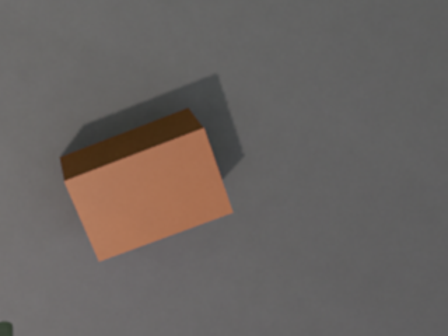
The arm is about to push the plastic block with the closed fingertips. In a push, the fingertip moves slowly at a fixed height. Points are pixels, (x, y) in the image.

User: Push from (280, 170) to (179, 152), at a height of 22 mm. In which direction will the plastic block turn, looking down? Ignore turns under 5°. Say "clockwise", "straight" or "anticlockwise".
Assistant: anticlockwise
